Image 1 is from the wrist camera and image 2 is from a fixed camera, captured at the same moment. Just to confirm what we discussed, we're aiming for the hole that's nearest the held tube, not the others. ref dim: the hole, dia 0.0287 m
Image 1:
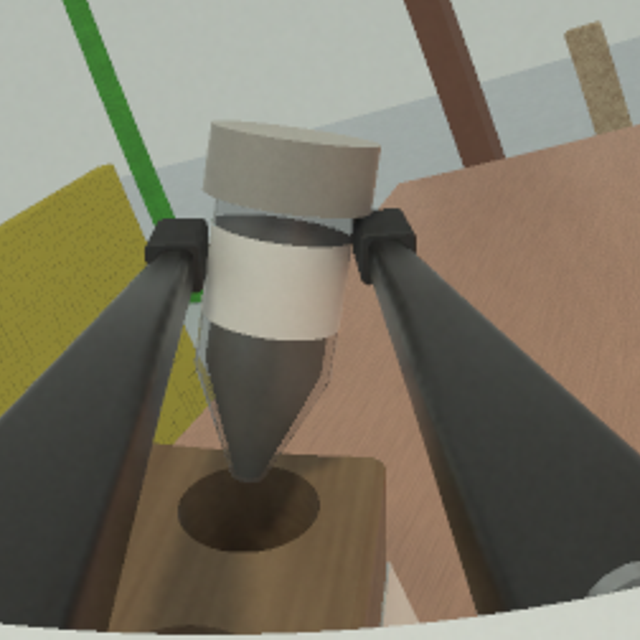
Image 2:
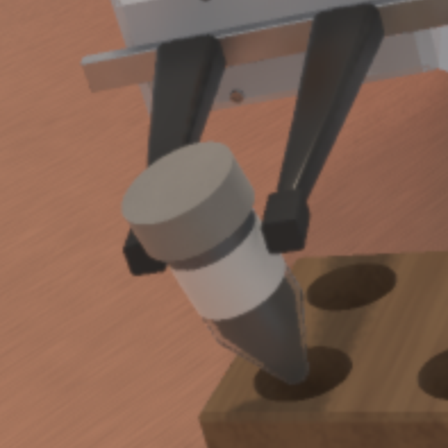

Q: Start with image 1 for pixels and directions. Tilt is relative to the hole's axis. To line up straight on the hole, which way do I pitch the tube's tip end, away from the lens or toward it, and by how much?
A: Away from the lens, 9°
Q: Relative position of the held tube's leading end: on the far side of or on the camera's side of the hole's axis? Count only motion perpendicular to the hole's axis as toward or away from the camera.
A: Far side
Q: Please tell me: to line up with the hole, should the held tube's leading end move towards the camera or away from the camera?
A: Towards
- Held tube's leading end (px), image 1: [247, 475]
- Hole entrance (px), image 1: [248, 506]
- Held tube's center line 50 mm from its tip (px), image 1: [280, 247]
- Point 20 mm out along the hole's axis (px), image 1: [239, 428]
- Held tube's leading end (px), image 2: [297, 376]
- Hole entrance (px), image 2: [302, 373]
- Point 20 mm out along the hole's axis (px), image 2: [286, 313]
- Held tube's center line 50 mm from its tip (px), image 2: [215, 245]
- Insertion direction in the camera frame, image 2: [0.25, 0.89, 0.37]
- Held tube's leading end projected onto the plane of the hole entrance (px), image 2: [299, 386]
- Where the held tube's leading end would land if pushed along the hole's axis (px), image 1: [248, 486]
